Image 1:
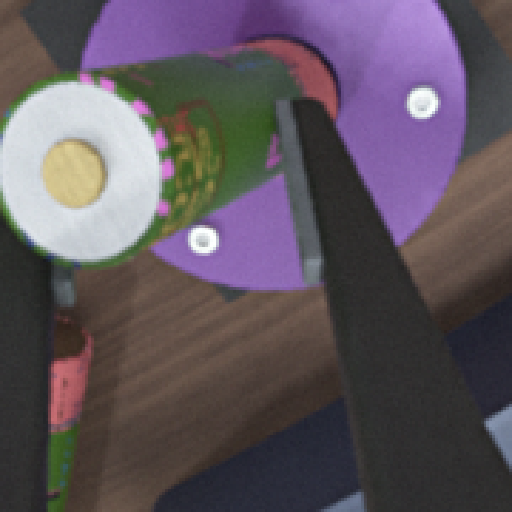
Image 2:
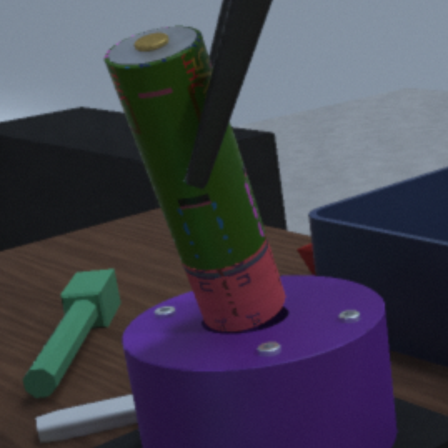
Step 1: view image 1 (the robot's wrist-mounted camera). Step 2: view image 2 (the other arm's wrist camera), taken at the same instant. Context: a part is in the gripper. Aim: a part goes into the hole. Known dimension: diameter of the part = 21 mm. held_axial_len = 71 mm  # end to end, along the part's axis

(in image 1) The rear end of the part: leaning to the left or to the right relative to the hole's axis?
left

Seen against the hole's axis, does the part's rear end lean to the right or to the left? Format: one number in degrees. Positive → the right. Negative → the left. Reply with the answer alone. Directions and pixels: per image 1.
-15

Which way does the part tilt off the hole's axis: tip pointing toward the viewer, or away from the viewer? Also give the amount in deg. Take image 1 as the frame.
7° away

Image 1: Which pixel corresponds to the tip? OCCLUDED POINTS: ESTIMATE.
(274, 104)

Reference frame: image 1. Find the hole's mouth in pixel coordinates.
(275, 98)

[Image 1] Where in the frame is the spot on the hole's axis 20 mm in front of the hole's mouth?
(268, 133)

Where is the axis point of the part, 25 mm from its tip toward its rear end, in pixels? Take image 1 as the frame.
(222, 122)

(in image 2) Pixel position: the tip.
(244, 306)

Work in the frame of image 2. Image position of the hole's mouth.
(245, 317)

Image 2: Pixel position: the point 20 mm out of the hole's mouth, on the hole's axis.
(234, 241)

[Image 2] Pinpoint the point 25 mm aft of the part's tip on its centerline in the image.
(215, 223)

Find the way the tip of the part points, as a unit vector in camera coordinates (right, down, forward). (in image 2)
[0.15, 0.79, 0.59]

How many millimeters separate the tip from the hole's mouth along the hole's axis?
3 mm

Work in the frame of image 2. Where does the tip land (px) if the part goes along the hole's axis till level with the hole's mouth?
(246, 317)

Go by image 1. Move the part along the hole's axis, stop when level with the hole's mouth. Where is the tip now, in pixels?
(275, 99)
